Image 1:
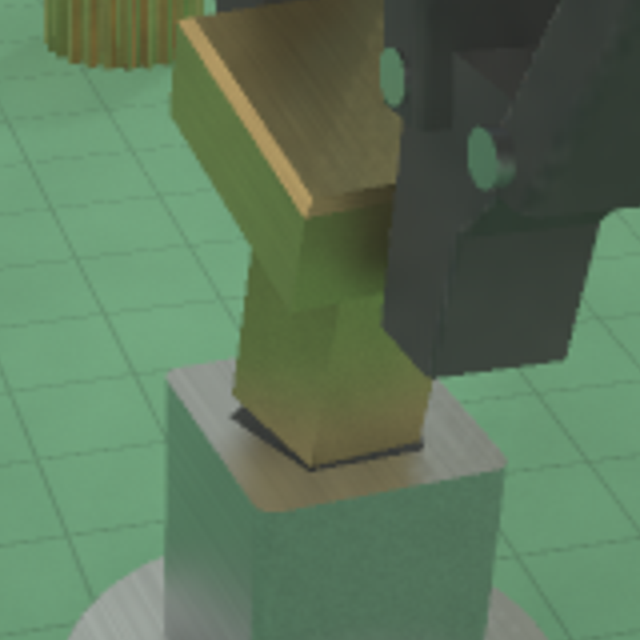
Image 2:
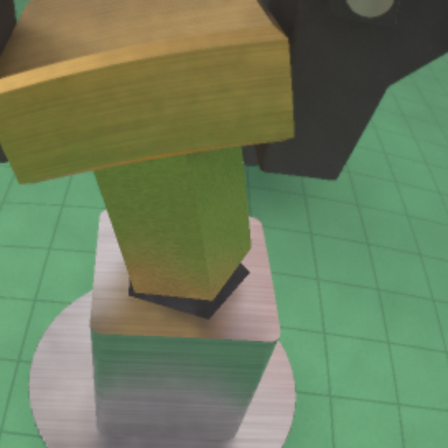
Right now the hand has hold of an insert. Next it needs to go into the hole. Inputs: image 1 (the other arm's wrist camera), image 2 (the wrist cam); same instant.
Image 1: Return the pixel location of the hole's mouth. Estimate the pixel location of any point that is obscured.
(333, 416)
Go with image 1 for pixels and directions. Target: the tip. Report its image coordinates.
(332, 396)
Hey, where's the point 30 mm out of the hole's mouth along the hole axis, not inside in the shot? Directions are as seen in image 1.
(348, 141)
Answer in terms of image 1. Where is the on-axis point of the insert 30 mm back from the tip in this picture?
(373, 162)
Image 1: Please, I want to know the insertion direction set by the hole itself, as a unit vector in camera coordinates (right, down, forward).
[0.01, 0.75, 0.66]
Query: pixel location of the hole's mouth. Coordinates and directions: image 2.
(184, 268)
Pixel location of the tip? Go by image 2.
(186, 256)
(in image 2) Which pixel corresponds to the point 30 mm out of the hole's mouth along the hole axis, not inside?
(208, 95)
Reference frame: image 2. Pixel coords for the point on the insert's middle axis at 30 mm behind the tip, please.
(144, 77)
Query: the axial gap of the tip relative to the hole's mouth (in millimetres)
2.3 mm
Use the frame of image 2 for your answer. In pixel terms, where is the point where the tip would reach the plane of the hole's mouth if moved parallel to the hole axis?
(184, 267)
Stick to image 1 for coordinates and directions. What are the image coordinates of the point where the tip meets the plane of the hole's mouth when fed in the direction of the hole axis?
(330, 416)
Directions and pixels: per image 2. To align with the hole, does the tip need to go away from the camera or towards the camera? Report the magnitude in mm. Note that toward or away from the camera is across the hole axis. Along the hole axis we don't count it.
towards, 0.2 mm
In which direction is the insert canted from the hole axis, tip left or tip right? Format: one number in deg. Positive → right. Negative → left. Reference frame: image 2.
14.4
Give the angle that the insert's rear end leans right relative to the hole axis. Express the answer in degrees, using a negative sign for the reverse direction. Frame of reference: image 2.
-14.4
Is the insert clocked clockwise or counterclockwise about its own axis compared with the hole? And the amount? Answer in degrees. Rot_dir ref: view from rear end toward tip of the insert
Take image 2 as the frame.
counterclockwise, 1.9°
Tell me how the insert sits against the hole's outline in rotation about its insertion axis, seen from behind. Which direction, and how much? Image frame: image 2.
Counterclockwise, 1.9 degrees
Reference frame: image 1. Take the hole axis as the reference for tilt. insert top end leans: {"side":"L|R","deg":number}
{"side":"R","deg":4.8}
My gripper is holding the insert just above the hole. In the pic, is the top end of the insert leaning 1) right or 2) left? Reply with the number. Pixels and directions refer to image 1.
1
